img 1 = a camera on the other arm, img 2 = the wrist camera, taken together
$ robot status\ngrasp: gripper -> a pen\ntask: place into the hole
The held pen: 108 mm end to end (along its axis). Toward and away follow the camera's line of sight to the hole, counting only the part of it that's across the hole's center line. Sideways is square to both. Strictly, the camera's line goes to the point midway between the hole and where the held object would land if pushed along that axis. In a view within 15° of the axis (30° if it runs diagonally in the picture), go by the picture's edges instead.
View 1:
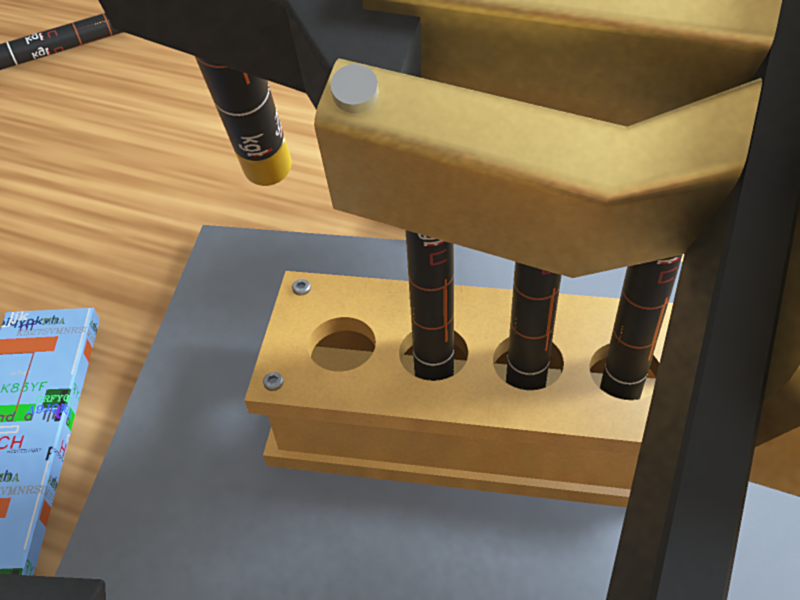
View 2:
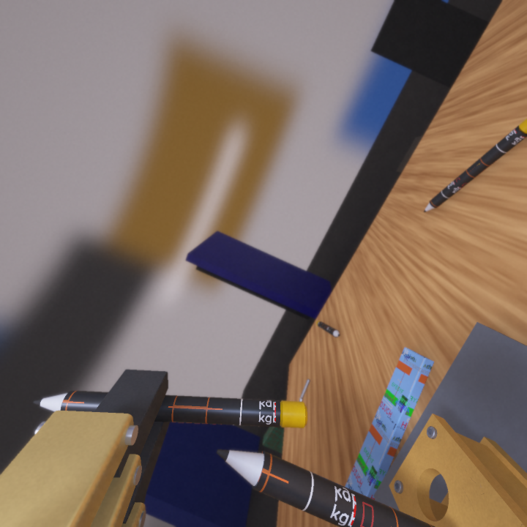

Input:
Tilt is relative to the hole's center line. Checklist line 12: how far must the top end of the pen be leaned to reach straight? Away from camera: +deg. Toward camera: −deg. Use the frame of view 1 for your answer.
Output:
20°
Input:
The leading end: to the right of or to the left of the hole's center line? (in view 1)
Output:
Left
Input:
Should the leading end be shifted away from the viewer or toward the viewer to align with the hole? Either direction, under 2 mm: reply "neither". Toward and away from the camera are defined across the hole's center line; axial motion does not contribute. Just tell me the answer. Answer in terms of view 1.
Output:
Toward
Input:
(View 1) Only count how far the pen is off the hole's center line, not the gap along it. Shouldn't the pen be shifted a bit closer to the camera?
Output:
Yes
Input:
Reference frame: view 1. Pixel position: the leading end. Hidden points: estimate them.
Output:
(267, 166)
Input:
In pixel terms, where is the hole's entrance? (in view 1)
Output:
(341, 343)
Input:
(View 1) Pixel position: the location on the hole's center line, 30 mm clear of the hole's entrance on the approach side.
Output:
(327, 257)
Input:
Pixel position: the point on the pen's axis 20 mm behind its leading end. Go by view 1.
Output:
(247, 110)
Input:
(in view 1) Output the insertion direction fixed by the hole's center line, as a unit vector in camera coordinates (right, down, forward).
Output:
[0.05, 0.64, 0.76]
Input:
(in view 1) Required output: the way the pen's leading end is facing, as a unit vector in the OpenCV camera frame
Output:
[0.03, 0.33, 0.94]
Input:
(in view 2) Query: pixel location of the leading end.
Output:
(305, 414)
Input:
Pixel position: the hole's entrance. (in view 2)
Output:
(431, 493)
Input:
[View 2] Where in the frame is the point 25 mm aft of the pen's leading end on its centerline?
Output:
(244, 411)
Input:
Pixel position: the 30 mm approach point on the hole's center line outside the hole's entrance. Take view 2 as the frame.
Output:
(359, 461)
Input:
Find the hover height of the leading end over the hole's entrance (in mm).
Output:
52.4 mm
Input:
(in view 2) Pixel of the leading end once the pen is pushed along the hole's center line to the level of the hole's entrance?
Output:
(421, 466)
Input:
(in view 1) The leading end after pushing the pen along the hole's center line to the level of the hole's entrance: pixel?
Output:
(304, 331)
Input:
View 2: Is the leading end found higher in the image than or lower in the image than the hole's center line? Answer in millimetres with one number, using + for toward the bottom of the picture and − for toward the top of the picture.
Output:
-7.4
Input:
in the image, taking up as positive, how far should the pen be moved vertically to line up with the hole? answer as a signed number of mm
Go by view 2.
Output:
-7.4 mm
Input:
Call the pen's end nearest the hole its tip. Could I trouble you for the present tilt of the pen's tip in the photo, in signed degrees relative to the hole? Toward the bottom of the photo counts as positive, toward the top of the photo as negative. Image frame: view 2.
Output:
-19°
